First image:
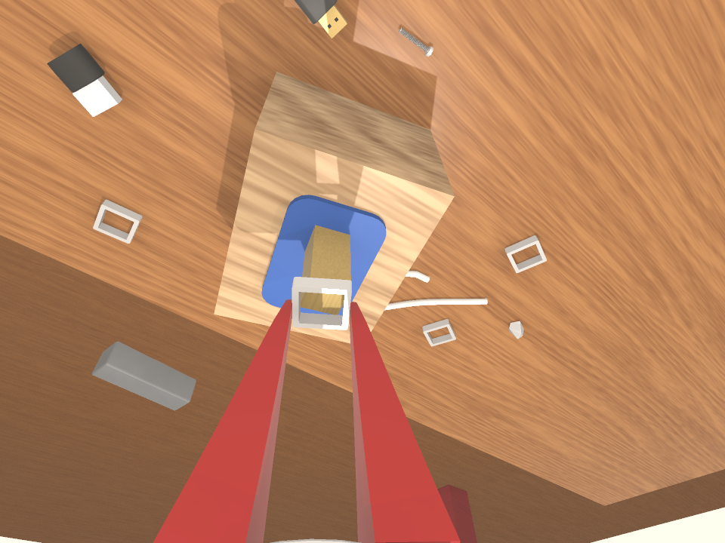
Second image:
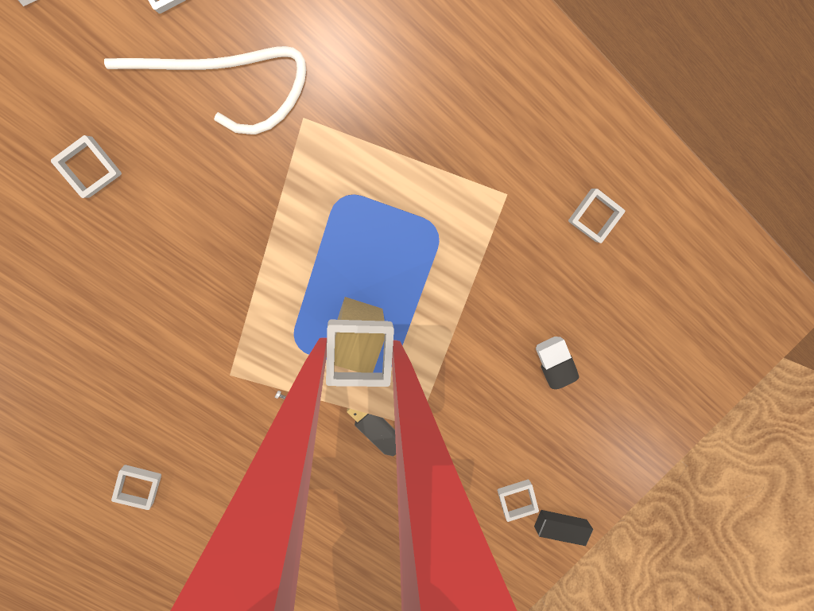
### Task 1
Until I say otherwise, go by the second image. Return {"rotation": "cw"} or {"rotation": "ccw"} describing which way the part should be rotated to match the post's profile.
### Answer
{"rotation": "cw"}
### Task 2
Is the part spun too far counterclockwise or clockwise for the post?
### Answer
Counterclockwise
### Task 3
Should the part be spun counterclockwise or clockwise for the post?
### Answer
Clockwise
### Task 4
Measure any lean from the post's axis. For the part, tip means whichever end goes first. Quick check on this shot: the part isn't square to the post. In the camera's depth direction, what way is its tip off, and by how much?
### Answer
Toward the camera, 2.2°
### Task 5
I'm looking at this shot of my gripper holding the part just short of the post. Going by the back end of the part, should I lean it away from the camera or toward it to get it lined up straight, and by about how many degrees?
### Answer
Toward the camera, 2.2°
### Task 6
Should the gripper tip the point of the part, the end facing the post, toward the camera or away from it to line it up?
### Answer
Away from it
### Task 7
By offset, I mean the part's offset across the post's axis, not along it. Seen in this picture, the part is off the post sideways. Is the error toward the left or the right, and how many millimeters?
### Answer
Toward the right, 1.2 mm
